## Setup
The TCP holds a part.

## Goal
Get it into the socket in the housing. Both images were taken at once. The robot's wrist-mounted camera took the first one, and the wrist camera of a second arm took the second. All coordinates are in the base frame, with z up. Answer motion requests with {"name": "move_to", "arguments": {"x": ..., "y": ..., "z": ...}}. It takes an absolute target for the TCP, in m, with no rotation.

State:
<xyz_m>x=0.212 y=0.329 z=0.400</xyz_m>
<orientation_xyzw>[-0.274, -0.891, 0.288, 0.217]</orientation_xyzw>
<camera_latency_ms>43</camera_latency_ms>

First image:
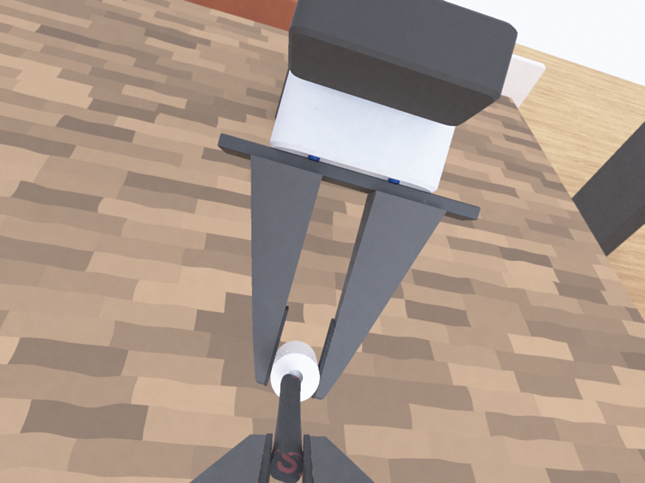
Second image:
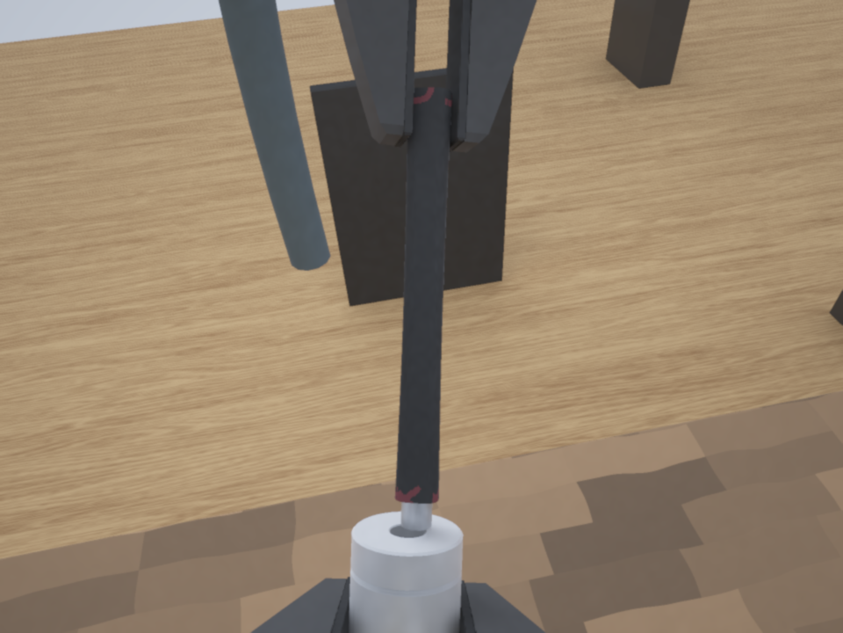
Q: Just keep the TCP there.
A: {"name": "move_to", "arguments": {"x": 0.212, "y": 0.329, "z": 0.400}}
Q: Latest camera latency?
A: 43 ms
